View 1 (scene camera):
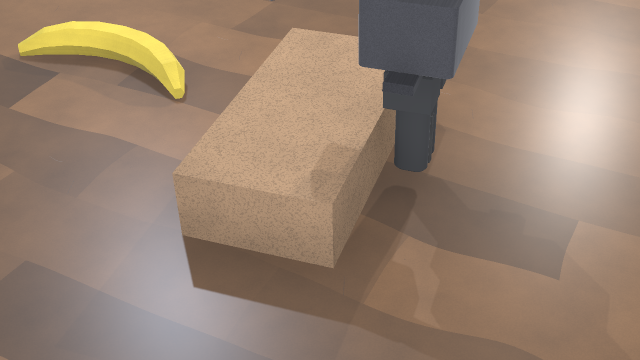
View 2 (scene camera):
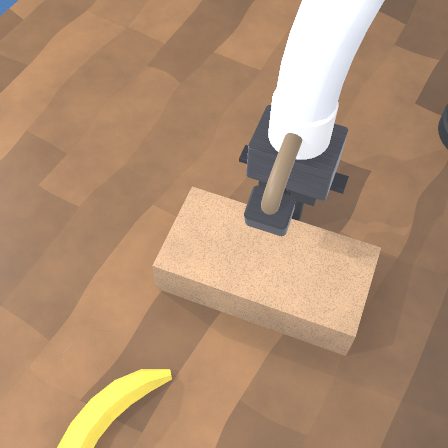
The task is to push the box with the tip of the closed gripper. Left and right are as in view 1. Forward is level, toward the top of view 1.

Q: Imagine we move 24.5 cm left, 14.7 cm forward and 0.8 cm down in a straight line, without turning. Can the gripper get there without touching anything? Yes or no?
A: No
